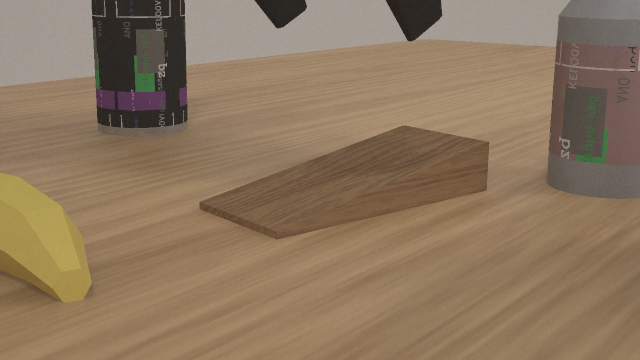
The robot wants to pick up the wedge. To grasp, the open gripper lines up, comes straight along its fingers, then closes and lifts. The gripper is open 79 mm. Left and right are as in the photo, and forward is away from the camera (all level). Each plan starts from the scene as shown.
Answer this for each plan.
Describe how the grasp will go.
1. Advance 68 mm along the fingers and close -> It's held firmly, and lifts cleanly.
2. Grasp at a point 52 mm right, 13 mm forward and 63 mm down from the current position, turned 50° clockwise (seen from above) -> It slips out of the fingers as they lift.
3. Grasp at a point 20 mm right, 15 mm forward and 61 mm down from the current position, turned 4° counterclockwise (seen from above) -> It's held firmly, and lifts cleanly.
